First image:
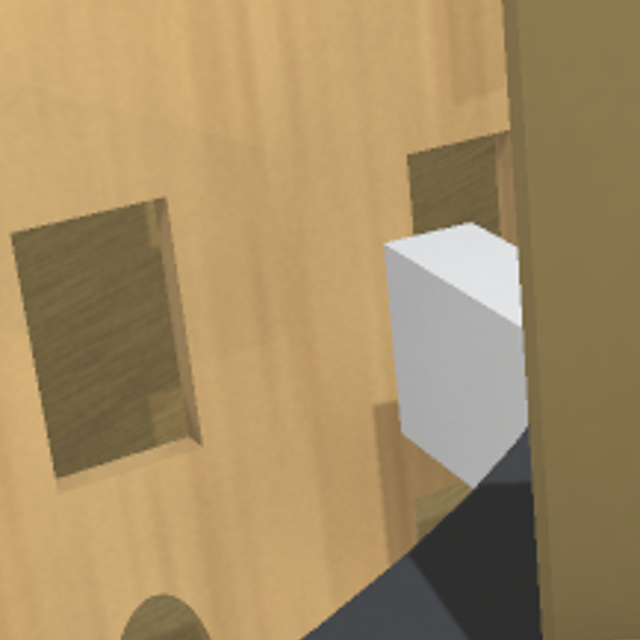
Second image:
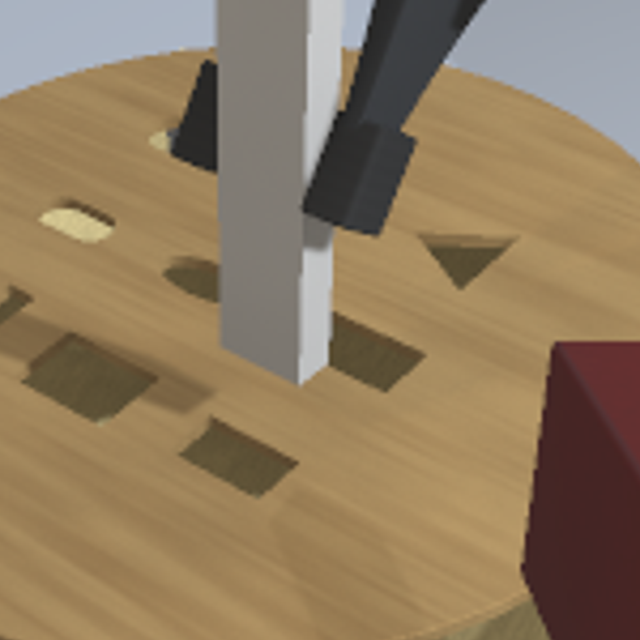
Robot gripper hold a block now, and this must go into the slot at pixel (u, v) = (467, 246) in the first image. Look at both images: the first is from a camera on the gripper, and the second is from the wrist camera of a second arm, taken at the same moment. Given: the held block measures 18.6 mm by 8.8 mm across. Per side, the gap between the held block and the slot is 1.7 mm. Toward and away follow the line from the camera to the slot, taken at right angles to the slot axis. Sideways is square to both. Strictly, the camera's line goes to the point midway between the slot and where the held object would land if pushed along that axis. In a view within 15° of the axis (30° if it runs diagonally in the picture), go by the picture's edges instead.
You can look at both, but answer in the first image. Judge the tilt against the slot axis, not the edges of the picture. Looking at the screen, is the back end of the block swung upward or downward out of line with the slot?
downward
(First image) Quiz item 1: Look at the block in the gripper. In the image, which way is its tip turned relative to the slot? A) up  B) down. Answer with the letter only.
A
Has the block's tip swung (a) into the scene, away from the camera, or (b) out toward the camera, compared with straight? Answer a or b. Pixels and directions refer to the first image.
a
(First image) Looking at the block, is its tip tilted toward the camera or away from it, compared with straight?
away
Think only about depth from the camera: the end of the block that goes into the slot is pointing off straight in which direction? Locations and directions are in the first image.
Away from the camera
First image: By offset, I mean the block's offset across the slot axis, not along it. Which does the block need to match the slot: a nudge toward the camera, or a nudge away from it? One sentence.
It needs a nudge away from the camera.
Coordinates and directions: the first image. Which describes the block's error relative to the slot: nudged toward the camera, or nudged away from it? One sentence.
It's nudged toward the camera.
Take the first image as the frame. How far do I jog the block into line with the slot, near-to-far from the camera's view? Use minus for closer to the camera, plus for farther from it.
+10.6 mm
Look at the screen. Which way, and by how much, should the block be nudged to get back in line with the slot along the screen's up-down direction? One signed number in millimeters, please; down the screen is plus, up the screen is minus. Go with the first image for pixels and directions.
-8.4 mm
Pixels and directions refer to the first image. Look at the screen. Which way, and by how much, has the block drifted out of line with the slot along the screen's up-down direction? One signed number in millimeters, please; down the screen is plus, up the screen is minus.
+8.4 mm
